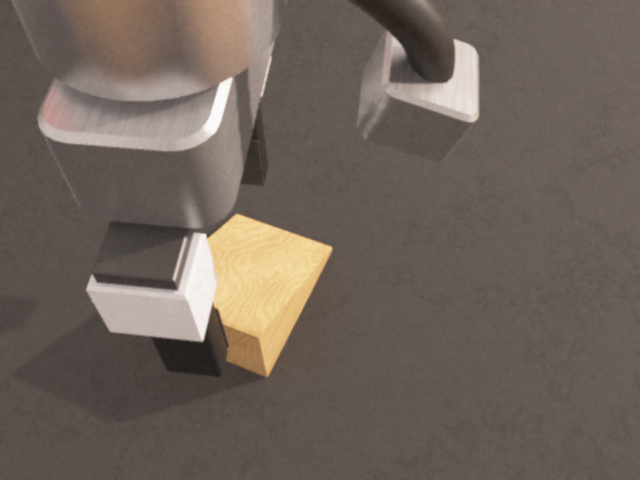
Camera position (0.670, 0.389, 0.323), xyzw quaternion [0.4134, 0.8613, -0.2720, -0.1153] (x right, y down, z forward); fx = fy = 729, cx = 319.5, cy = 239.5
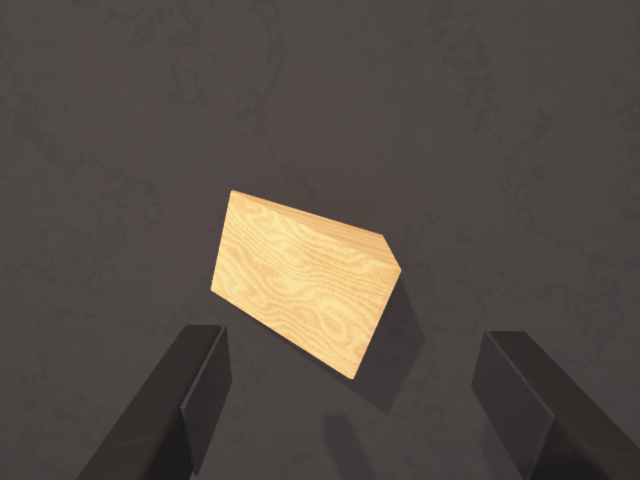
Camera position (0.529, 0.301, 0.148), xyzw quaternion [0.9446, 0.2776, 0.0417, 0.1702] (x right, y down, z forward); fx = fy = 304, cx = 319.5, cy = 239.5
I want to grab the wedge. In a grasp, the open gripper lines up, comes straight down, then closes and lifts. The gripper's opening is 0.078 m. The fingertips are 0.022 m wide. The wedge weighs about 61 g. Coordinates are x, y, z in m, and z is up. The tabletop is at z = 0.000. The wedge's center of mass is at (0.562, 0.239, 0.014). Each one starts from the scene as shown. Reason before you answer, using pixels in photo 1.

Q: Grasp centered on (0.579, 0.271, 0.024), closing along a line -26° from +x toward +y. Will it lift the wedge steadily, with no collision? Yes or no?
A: Open fingertips: (181, 382) and (341, 314)
Their height above the table: 0.024 m
Way in: clear.
The fingers overlap it by 0.017 m from their tips.
They meet a corner or a slope.
That's too steep for friction to hold.
Answer: No

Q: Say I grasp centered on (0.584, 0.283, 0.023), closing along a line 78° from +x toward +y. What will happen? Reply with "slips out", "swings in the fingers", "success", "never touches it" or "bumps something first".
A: Open fingertips: (226, 311) and (331, 438)
Their height above the table: 0.023 m
Way in: a finger hits the wedge at (201, 306).
Answer: bumps something first
